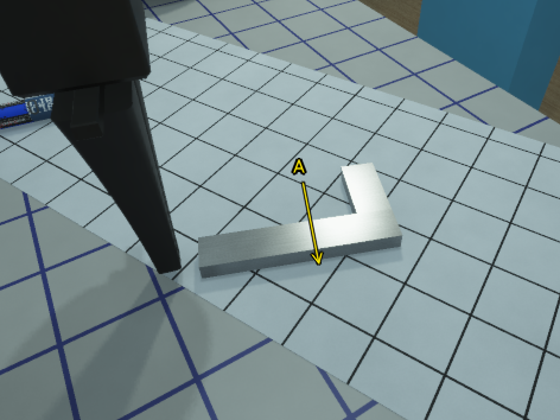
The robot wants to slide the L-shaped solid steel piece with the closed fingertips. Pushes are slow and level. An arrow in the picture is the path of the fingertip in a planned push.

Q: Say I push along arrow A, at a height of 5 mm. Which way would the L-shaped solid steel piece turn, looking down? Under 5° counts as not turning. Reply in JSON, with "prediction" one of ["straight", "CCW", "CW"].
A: {"prediction": "CCW"}
